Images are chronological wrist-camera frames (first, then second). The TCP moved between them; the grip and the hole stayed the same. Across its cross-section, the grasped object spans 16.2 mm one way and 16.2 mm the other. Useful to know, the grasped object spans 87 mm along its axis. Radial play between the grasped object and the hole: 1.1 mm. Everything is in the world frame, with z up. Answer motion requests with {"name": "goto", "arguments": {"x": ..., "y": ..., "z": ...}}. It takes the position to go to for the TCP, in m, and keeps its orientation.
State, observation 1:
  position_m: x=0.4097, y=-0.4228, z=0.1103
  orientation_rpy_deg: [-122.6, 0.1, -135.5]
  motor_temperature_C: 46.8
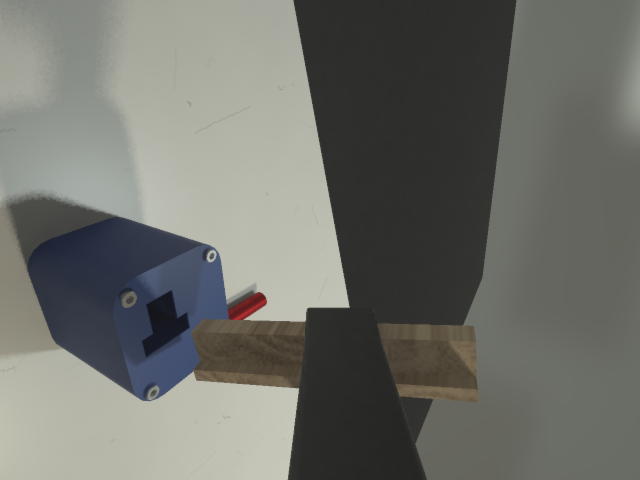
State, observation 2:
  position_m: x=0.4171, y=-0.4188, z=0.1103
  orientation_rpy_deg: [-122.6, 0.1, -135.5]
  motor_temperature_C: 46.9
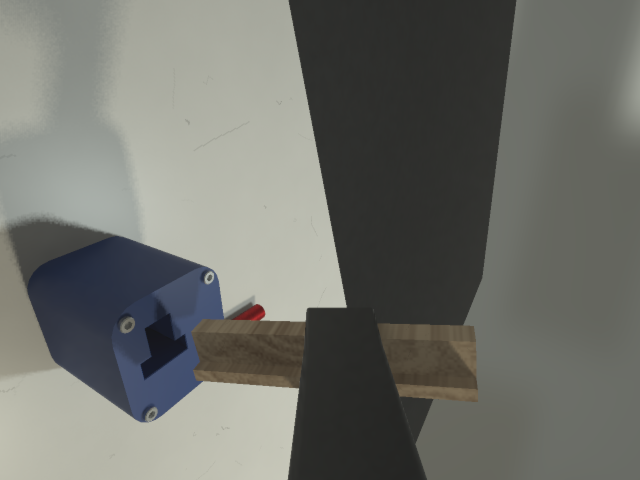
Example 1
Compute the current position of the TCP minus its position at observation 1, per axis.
x=0.0074, y=0.0040, z=0.0000

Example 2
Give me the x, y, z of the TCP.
x=0.4171, y=-0.4188, z=0.1103
